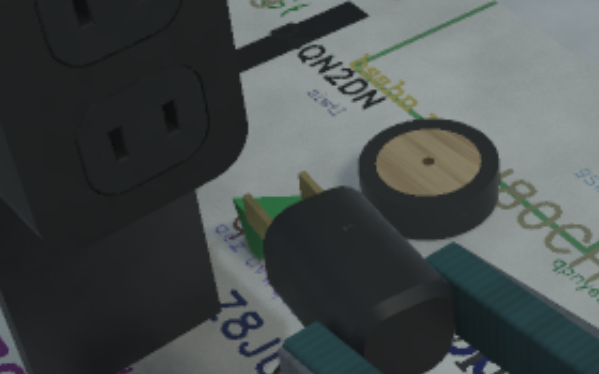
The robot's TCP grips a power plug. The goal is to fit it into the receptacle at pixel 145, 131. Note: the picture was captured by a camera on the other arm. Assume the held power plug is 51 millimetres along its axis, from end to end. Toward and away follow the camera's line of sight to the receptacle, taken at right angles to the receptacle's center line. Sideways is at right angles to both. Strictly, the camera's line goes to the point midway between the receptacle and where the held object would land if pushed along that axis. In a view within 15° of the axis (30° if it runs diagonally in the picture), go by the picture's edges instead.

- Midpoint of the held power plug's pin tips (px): (274, 194)
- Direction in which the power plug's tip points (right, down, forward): [-0.52, -0.59, 0.62]
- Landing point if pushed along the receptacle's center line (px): (207, 139)
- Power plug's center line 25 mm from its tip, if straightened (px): (350, 256)
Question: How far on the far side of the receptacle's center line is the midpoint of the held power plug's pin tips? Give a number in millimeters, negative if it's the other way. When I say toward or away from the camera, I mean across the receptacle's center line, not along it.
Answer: 14.8
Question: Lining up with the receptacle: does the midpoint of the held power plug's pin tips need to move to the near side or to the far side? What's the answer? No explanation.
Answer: Near side
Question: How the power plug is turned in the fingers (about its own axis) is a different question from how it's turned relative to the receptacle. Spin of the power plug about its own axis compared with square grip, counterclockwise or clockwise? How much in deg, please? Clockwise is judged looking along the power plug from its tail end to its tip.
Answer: 0 deg
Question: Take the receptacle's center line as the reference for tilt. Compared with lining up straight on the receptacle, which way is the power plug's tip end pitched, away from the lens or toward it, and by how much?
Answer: Away from the lens, 4°
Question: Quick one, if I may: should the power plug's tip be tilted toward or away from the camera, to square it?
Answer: Toward
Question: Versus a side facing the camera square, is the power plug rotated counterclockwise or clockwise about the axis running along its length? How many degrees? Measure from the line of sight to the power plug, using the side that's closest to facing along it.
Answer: Clockwise, 27 deg
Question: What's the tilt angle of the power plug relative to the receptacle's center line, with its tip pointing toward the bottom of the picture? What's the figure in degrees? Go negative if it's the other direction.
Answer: -7
